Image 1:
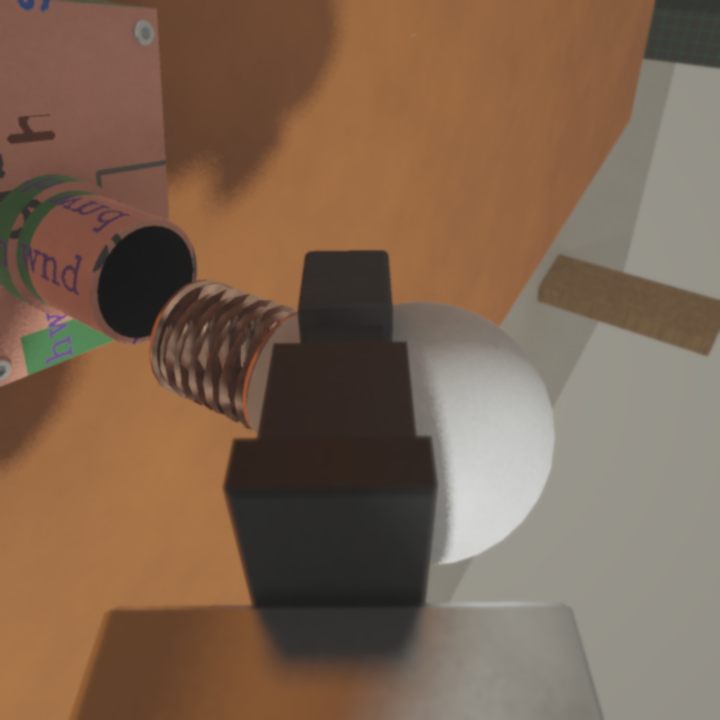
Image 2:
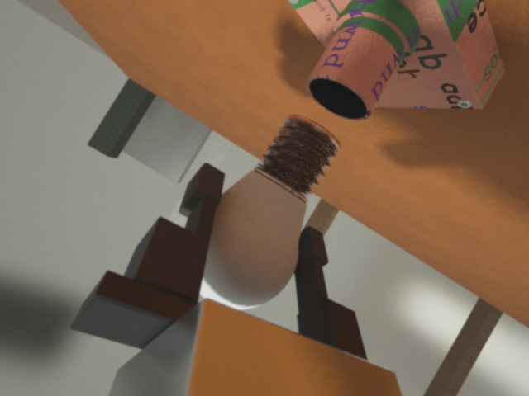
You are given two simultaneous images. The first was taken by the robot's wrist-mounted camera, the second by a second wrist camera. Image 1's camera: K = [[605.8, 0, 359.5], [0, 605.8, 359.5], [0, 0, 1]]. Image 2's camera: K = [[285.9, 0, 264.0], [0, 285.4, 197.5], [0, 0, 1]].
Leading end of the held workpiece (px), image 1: (192, 335)
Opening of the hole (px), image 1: (148, 283)
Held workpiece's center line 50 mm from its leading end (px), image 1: (397, 420)
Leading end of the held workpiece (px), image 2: (314, 132)
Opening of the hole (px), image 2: (337, 100)
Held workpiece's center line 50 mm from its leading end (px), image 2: (247, 238)
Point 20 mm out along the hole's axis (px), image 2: (312, 140)
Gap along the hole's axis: 0.0186 m
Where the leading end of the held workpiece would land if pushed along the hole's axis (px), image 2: (338, 92)
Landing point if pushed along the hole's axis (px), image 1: (134, 307)
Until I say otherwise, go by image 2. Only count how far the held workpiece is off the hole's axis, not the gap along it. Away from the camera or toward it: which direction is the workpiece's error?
Toward the camera.
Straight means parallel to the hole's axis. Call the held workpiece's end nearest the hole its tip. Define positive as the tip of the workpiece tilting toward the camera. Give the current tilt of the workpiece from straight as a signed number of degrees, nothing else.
2.7
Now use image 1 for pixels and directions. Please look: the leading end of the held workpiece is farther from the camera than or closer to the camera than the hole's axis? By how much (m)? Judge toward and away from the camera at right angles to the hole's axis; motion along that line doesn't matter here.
Closer, 0.0005 m
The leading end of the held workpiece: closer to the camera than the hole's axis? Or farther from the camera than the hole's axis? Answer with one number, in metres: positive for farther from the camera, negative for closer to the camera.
-0.0005
